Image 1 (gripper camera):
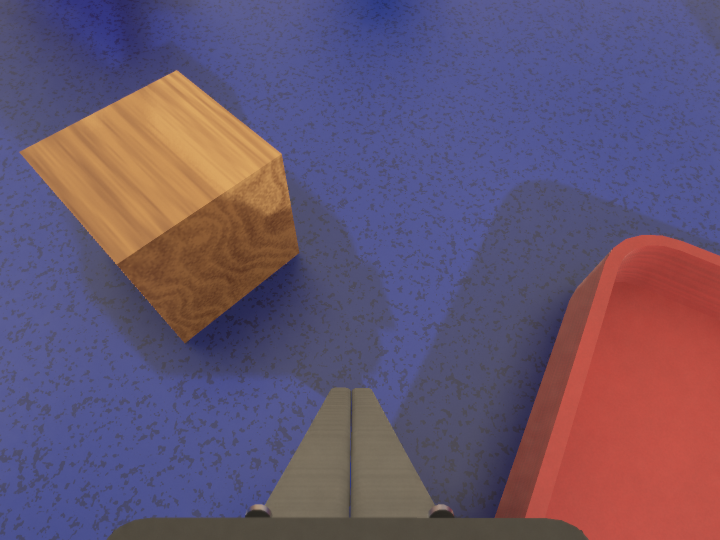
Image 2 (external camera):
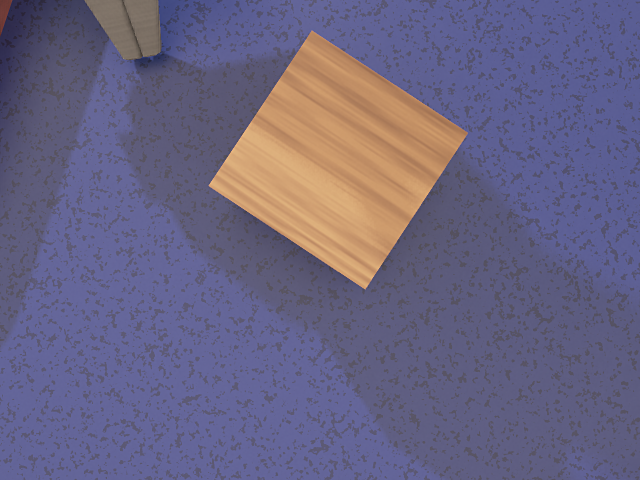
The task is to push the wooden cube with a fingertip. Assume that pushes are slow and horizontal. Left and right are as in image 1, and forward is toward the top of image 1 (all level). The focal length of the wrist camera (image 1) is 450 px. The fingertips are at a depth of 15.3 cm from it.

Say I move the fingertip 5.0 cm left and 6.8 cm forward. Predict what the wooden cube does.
It slides, and turns counterclockwise by about 20° (seen from above).
